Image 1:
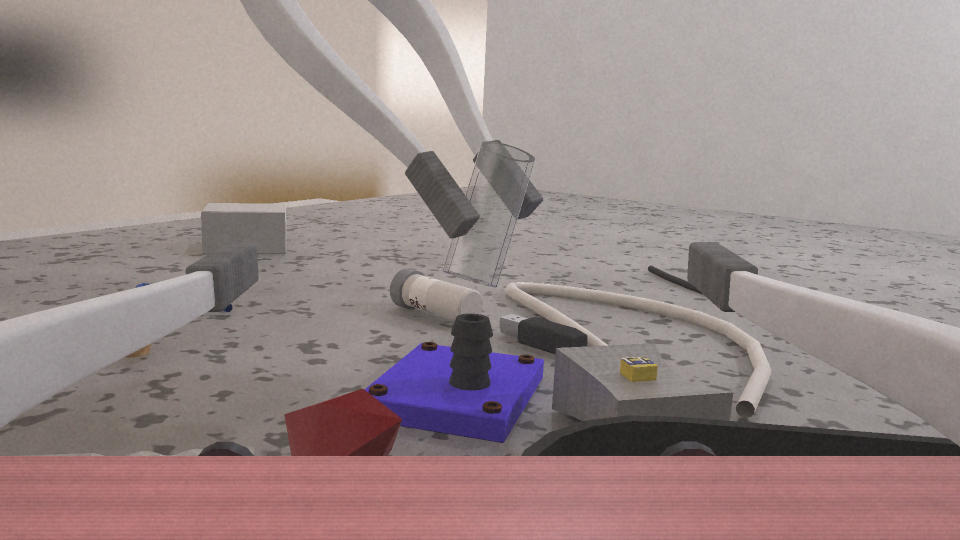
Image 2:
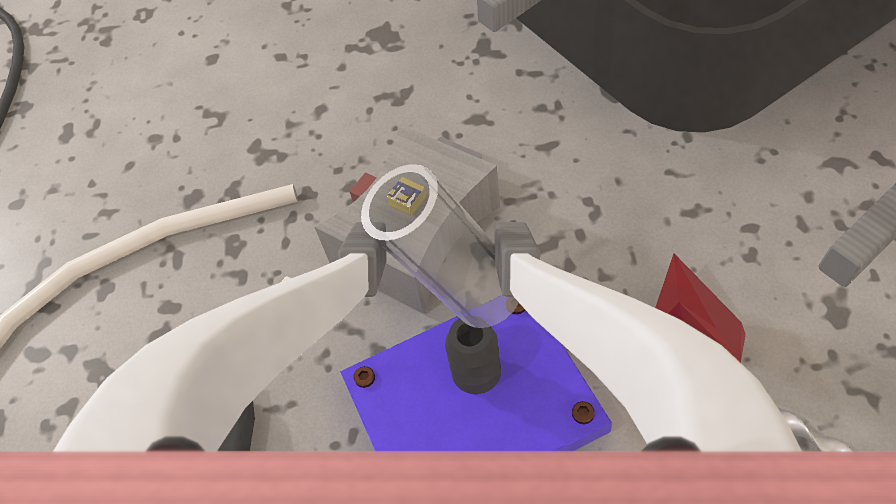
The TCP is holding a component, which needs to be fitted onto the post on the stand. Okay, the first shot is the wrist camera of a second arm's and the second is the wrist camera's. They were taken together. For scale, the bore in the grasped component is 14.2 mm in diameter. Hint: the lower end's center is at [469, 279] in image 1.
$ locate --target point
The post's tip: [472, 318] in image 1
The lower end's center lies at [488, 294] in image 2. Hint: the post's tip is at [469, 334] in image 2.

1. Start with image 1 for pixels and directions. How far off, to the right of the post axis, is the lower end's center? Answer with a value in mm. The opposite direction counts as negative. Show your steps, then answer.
Lower end at [469, 279], post at [472, 318]
Gap along the axis ≈ 14.4 mm
Pushed straight on, it lands at [467, 323]
Its miss has a component of 4.9 px to the left
Scale that way ≈ 3.12 px/mm
Offset = 4.9 / 3.12 = 1.6 mm
Answer: -1.6

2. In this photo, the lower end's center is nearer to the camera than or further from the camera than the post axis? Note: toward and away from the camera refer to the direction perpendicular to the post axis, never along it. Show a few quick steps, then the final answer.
Image 1: lower end at [469, 279], post at [472, 318]
Image 2: lower end at [488, 294], post at [469, 334]
Let g be the gap along the axis, d the offset away from image 1's camera, and s the offset to the right in image 1
s ≈ -1.6 mm
In image 1 it looks 12.1 mm out along the axis: 0.96 g + 0.27 d = 12.1
In image 2 it looks 6.2 mm across the axis (right is positive): -0.83 d - 0.55 s = 6.2
Solving: g = 14.4 mm, d = -6.4 mm
Answer: Nearer

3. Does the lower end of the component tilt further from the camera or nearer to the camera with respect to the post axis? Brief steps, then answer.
If it were straight, the component would be seen about 77° from end-on
It's seen about 94° from end-on
Its top leans 94 - 77 = 17° further from the camera, so its lower end points nearer to the camera
Answer: Nearer

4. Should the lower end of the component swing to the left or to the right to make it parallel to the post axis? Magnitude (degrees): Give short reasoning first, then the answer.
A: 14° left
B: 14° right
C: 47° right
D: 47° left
Lower end at [469, 279]
30 mm back along its center line: [497, 188]
If it were straight, that would be at [473, 183]
The difference has a component of 24.1 px to the right
At about 3.23 px/mm, that's 24.1 / 3.23 = 7.5 mm
Its top leans asin(7.5 / 30) = 14° that way, so its lower end points to the left
Answer: B

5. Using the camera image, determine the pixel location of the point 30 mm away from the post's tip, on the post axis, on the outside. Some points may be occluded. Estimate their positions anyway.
[476, 226]

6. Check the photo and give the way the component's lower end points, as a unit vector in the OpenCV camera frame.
[-0.29, 0.95, -0.08]

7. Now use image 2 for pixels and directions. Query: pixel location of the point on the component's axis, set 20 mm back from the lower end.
[450, 254]

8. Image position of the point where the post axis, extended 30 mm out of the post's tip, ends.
[459, 272]

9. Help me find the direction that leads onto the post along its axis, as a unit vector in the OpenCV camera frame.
[0.10, 0.54, 0.83]

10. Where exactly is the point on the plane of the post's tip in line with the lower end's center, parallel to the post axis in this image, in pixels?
[492, 322]
